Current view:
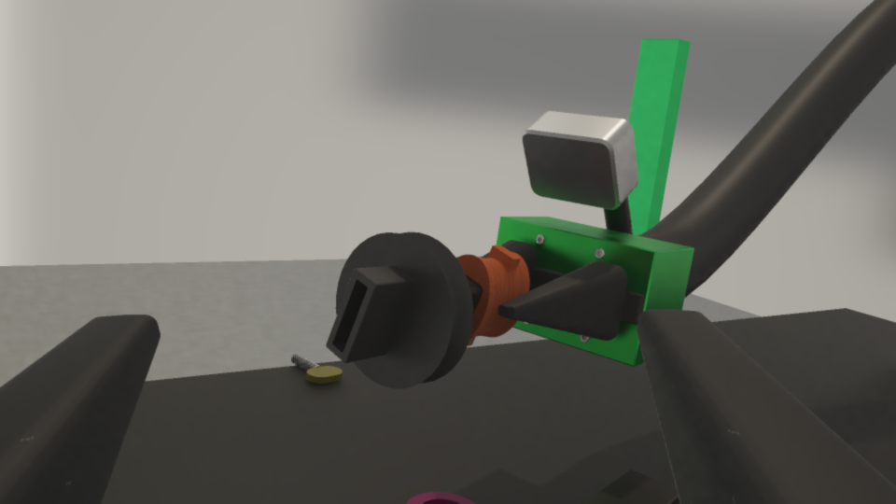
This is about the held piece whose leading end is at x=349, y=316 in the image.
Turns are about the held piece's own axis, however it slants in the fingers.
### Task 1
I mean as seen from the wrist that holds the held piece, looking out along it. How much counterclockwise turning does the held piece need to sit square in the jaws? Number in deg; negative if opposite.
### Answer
-17
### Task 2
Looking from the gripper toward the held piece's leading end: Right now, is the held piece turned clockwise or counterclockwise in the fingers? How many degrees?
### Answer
17° counterclockwise
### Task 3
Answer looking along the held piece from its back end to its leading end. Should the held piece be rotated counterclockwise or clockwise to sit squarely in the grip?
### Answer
clockwise
